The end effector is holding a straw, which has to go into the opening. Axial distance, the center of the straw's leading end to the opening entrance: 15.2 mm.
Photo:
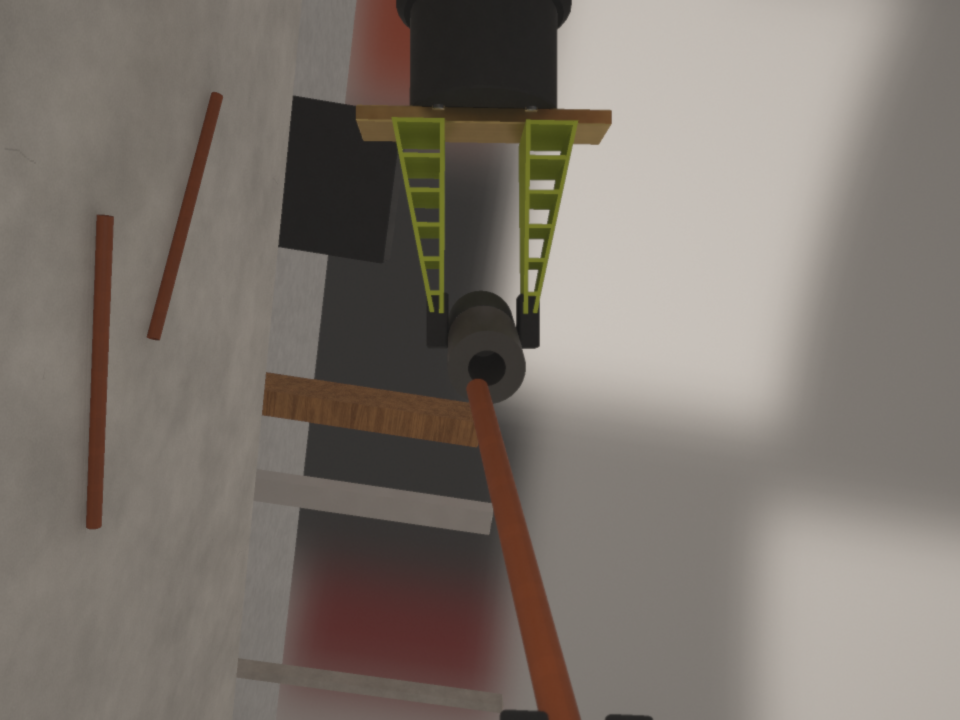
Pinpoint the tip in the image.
(477, 388)
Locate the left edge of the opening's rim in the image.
(468, 370)
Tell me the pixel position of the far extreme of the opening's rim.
(488, 385)
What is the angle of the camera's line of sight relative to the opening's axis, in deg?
20
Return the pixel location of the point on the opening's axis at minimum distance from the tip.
(489, 385)
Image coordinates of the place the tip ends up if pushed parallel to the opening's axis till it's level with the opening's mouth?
(475, 371)
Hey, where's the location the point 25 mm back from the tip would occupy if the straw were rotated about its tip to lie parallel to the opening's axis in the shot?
(480, 421)
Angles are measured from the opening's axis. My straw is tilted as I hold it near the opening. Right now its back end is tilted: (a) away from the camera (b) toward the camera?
a
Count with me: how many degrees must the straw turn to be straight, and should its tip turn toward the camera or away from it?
7 degrees, away from the camera.
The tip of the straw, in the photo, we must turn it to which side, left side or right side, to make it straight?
right
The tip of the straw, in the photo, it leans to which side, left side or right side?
left
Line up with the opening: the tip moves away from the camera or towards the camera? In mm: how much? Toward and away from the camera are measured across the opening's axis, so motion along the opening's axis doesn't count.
1 mm towards
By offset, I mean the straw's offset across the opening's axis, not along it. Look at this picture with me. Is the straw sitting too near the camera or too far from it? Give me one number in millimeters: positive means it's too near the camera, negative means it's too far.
-1 mm
